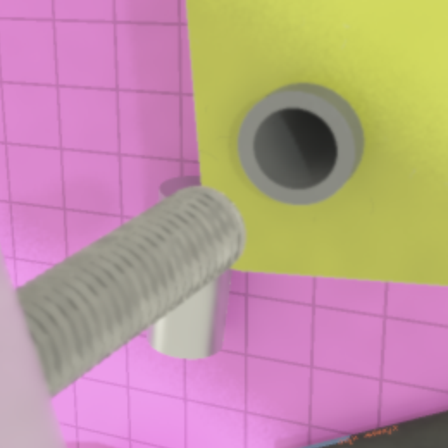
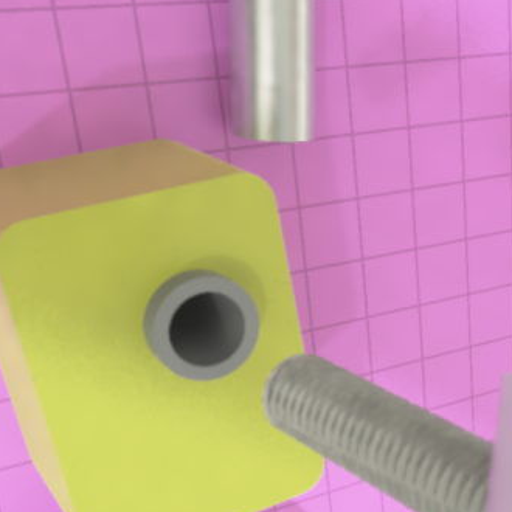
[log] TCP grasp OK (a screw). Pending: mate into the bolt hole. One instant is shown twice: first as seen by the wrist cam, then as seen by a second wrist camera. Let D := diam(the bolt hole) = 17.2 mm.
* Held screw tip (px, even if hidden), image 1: [205, 228]
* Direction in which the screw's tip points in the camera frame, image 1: [0.62, -0.34, 0.70]
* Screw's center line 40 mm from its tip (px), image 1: [74, 315]
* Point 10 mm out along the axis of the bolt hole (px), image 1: [278, 164]
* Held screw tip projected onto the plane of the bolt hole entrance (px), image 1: [289, 151]
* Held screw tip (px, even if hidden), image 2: [298, 391]
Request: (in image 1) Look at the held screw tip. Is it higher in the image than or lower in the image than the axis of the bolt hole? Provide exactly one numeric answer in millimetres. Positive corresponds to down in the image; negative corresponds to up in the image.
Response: 0.7
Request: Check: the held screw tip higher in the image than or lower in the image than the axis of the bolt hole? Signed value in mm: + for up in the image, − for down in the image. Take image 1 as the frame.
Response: -0.7
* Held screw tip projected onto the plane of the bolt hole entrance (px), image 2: [212, 326]
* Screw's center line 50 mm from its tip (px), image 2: [466, 485]
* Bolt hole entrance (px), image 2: [207, 329]
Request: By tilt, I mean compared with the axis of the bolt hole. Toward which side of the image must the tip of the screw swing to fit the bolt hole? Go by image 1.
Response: Left
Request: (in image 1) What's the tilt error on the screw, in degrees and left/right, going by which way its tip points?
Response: 6.8° right
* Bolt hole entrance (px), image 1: [294, 149]
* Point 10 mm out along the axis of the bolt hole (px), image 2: [224, 342]
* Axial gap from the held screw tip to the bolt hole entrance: 45.2 mm
